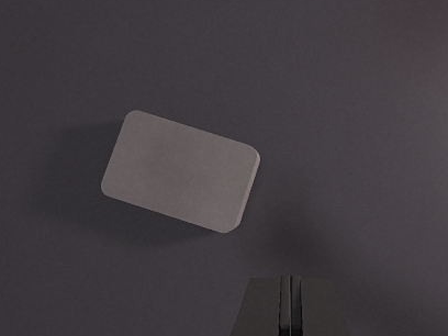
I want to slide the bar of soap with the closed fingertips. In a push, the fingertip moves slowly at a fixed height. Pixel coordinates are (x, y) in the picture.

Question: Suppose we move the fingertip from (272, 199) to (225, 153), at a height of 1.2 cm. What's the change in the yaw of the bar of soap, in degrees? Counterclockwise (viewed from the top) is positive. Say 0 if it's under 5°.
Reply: 21
